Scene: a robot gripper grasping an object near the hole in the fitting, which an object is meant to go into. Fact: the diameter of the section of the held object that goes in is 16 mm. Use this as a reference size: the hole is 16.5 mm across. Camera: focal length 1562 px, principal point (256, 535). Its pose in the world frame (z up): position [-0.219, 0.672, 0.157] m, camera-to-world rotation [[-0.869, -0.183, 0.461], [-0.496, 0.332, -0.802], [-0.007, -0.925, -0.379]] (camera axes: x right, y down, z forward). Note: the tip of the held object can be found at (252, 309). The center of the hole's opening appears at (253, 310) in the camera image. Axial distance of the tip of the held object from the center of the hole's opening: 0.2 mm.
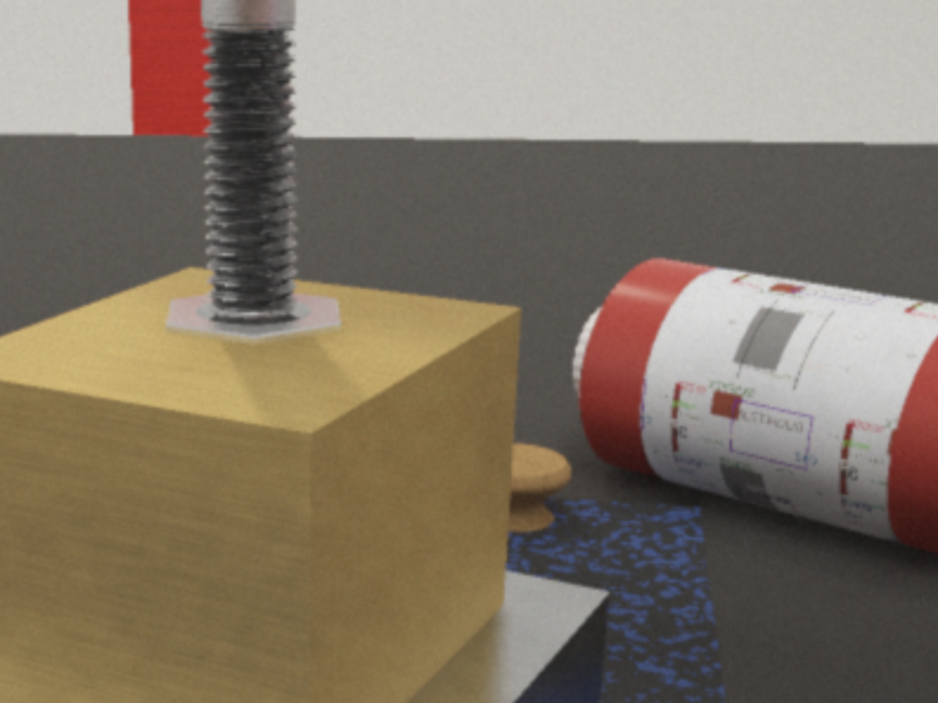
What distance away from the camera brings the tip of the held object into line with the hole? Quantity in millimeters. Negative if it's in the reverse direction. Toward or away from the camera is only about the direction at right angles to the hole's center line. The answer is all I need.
0
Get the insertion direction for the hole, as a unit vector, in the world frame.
[0.00, 0.00, -1.00]
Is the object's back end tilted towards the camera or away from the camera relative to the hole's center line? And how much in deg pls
0°
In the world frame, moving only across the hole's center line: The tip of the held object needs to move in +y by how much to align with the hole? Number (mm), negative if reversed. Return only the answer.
0
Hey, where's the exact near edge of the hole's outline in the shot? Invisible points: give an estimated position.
(253, 322)
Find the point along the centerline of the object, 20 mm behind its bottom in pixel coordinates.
(251, 195)
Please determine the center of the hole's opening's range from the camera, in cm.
27.9 cm
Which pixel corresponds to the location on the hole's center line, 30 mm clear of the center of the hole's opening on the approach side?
(252, 137)
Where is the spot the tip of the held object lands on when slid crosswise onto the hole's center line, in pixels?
(253, 309)
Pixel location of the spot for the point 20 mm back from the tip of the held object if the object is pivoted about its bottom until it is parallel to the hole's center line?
(251, 195)
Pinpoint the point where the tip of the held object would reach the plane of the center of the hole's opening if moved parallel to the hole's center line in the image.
(252, 310)
